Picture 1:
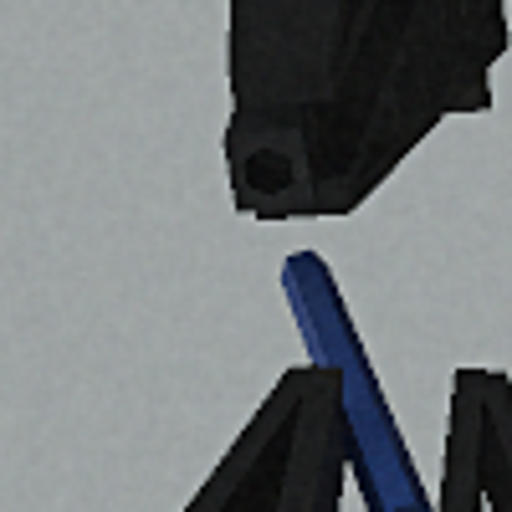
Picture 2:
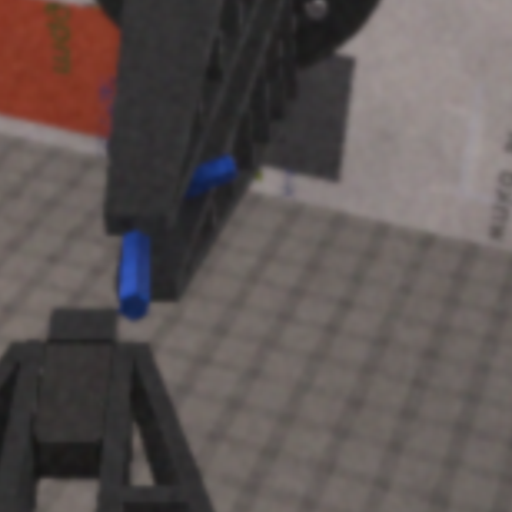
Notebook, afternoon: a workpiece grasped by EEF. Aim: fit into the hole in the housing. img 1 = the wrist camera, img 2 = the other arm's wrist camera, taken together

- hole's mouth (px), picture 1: (268, 171)
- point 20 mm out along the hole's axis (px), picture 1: (239, 271)
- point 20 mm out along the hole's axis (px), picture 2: (97, 243)
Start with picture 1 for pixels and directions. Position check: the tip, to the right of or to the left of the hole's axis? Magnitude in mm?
right, 5.5 mm
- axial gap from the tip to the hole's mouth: 10.1 mm
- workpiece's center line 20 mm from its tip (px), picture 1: (341, 364)
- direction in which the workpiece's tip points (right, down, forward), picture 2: [0.04, 0.33, -0.94]
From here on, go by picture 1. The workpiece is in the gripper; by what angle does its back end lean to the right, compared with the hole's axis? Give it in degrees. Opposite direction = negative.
14
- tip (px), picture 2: (133, 307)
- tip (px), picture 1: (303, 270)
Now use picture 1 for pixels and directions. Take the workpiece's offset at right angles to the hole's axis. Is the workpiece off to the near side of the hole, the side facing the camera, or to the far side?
far
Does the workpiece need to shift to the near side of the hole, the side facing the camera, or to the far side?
near
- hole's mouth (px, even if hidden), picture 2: (85, 331)
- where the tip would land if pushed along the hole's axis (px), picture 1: (315, 220)
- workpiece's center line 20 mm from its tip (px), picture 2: (135, 260)
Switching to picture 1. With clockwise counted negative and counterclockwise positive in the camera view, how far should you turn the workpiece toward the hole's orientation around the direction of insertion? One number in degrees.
+23°
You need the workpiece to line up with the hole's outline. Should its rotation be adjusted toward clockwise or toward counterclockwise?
It should be adjusted toward counterclockwise.
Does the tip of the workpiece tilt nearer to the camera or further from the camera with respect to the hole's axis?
further
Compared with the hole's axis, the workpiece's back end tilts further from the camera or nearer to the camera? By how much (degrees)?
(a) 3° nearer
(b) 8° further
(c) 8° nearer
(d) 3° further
c
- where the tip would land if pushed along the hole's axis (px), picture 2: (129, 354)
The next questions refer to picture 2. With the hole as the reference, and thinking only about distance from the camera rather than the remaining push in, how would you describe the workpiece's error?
Further from the camera than the target
